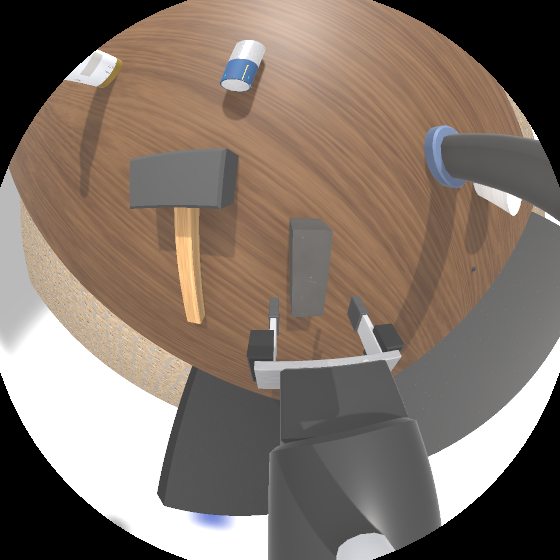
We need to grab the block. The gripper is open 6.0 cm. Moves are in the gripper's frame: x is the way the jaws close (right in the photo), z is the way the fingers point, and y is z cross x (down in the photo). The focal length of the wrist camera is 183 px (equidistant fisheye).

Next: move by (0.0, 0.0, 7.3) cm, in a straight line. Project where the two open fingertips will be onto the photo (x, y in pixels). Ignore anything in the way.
(279, 267) and (329, 267)

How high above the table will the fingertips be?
1.4 cm

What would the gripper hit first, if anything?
Nothing

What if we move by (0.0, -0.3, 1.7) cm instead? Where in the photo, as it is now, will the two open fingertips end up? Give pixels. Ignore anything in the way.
(279, 292) and (344, 291)

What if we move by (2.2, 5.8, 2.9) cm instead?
(298, 330) and (348, 328)
